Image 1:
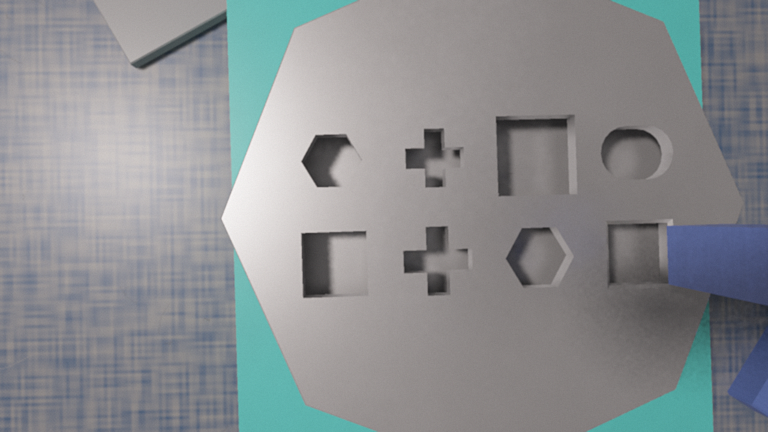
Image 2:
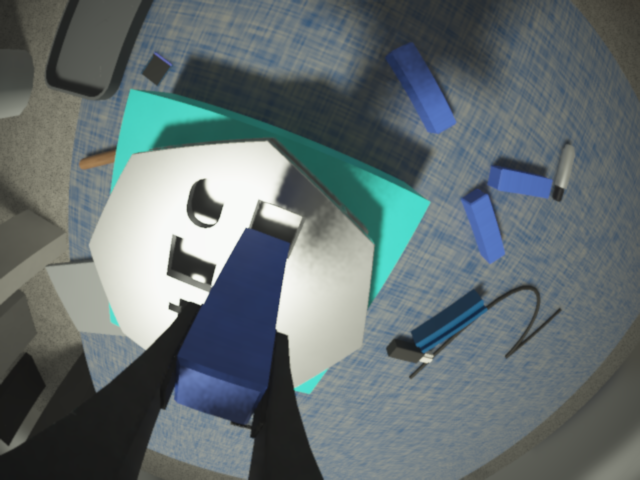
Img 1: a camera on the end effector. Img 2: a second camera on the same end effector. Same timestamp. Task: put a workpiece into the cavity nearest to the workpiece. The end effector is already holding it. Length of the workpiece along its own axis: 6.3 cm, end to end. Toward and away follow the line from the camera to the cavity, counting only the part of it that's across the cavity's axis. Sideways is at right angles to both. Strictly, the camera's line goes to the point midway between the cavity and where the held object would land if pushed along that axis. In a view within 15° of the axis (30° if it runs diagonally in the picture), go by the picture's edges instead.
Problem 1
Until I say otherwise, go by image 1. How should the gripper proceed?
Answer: Move the workpiece 2.1 mm down in the image. Then guide it straight in.
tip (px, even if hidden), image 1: (694, 253)
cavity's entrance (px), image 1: (640, 254)
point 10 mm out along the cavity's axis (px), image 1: (656, 256)
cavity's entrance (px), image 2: (273, 230)
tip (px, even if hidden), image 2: (261, 253)
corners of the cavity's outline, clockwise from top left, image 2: (259, 201), (303, 218), (287, 256), (246, 241)
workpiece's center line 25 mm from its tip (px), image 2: (247, 291)
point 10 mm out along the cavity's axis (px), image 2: (270, 238)
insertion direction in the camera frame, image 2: [-0.02, -0.41, 0.91]
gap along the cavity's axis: 27.7 mm
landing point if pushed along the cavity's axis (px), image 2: (271, 225)
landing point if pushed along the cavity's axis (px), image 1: (644, 248)
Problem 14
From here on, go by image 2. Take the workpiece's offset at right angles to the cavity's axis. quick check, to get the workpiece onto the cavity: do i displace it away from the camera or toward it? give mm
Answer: away from the camera, 1.5 mm
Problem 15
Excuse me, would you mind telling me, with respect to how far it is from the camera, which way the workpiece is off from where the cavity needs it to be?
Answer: Too near the camera
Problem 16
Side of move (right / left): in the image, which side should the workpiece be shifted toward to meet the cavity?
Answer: Right
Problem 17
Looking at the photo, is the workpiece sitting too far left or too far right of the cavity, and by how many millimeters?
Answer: Too far left, 1.8 mm
